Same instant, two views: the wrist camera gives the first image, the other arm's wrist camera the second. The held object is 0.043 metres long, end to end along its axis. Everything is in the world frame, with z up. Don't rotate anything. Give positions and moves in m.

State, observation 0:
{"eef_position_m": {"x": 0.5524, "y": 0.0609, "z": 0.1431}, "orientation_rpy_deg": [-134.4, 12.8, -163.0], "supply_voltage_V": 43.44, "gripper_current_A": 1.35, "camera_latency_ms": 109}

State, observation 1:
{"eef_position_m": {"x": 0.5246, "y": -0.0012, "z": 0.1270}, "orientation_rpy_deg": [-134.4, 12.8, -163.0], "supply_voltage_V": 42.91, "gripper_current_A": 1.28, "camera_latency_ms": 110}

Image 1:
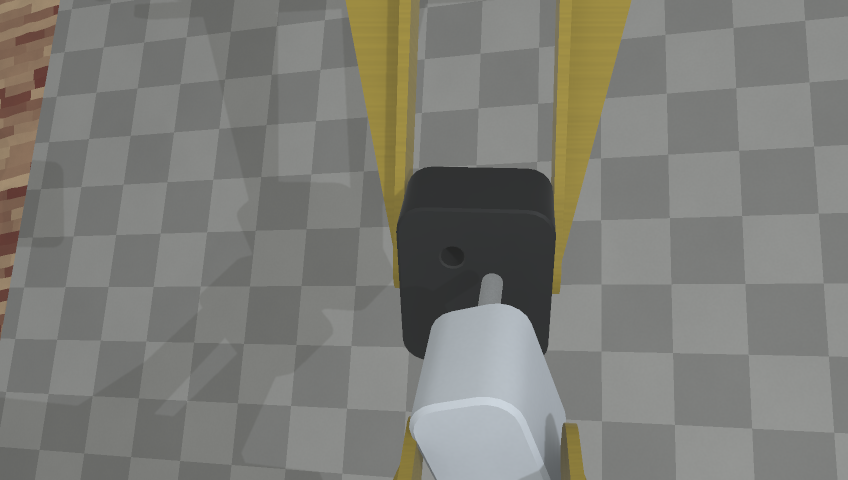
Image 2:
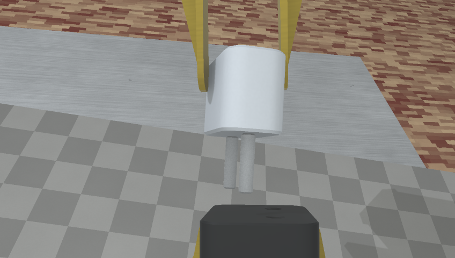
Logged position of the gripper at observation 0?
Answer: {"x": 0.5524, "y": 0.0609, "z": 0.1431}
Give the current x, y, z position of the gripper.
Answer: {"x": 0.5246, "y": -0.0012, "z": 0.1270}
